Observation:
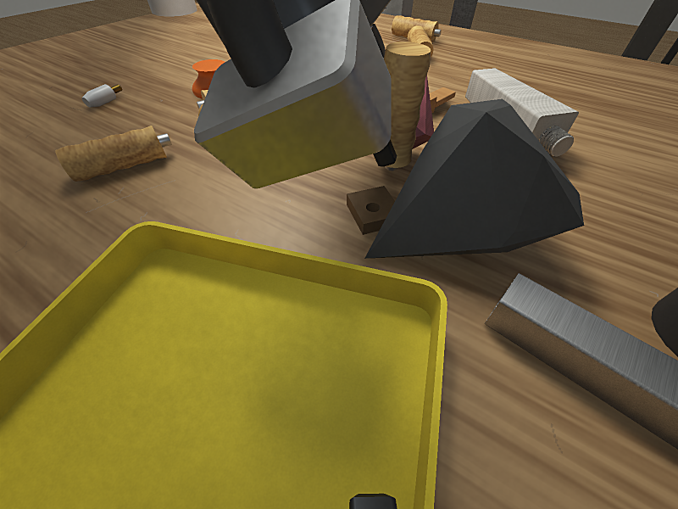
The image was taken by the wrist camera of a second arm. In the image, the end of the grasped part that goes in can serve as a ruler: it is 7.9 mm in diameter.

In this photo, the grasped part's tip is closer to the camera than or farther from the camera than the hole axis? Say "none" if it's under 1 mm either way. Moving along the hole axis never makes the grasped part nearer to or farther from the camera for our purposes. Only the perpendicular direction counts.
Farther
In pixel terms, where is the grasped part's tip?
(391, 167)
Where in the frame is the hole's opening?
(372, 207)
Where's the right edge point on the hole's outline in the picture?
(380, 208)
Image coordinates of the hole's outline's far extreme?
(373, 202)
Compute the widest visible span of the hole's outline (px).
14 px
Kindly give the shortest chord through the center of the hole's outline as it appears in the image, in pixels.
9 px
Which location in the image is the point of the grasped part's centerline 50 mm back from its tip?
(404, 77)
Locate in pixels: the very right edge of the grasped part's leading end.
(398, 167)
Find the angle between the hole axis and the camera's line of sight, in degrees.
49°
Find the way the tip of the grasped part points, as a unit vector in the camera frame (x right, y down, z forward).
[-0.02, 0.67, 0.74]
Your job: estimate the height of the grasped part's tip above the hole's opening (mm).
10.6 mm
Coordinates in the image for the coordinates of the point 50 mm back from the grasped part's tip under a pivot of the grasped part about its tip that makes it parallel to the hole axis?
(404, 77)
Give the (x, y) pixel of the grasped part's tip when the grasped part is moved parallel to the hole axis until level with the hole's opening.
(389, 181)
